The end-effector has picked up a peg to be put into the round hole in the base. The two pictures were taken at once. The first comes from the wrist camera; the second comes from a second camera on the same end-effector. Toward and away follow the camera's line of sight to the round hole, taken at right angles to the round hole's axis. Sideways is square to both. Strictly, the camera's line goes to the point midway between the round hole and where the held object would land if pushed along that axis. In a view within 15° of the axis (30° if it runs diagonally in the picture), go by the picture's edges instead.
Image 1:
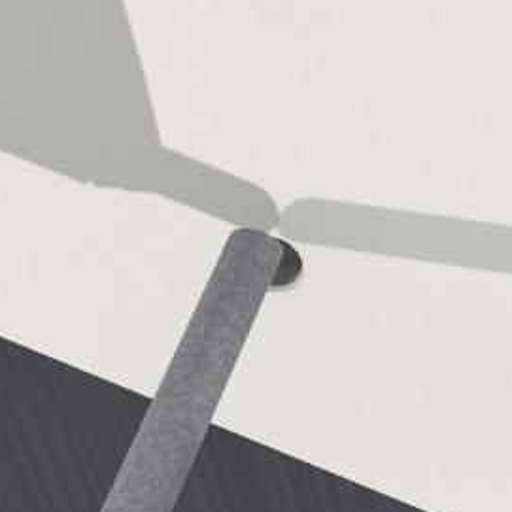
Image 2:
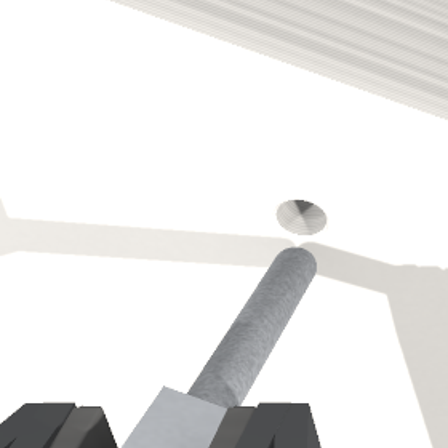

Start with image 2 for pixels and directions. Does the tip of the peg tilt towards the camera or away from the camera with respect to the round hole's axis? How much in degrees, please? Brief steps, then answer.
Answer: If it were straight, the peg would be seen about 48° from end-on
It's seen about 28° from end-on
Its rear end leans 48 - 28 = 20° towards the camera, so its tip points away from the camera
So: away, 20°

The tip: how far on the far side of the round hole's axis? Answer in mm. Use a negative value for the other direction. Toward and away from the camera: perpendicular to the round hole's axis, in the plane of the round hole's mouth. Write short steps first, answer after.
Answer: Image 2: tip at (295, 266), round hole at (300, 220)
Image 1: tip at (256, 244), round hole at (270, 264)
Let g be the gap along the axis, d the offset away from image 2's camera, and s the offset to the right in image 2
s ≈ 1.4 mm
In image 2 it looks 4.7 mm out along the axis: 0.73 g + 0.69 d = 4.7
In image 1 it looks -0.9 mm out along the axis: 0.66 g - 0.75 d + 0.09 s = -0.9
Solving: g = 2.8 mm, d = 3.8 mm
So: +3.8

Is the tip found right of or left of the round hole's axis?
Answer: right
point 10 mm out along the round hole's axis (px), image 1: (226, 336)
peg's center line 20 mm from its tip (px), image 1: (158, 463)
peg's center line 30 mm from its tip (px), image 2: (201, 420)
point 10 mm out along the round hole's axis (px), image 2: (270, 290)
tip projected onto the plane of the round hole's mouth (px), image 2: (302, 247)
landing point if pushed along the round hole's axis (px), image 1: (268, 225)

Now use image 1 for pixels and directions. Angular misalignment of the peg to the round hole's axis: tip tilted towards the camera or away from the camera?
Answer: towards

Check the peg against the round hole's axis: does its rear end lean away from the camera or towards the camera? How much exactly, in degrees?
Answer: away, 20°

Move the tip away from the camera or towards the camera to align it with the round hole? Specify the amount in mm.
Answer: away, 3.7 mm

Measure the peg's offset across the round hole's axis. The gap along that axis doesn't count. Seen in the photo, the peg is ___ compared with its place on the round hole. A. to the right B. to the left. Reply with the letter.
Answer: B

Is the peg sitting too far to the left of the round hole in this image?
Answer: Yes
